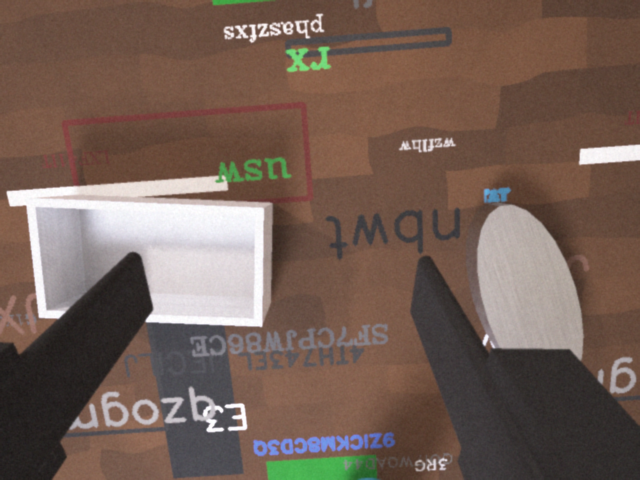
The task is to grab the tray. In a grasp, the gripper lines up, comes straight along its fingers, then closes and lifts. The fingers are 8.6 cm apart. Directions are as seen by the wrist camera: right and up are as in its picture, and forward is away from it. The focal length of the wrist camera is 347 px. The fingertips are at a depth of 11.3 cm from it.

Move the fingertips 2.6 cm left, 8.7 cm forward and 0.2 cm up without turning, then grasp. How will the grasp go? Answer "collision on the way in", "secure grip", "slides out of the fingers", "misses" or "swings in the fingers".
secure grip
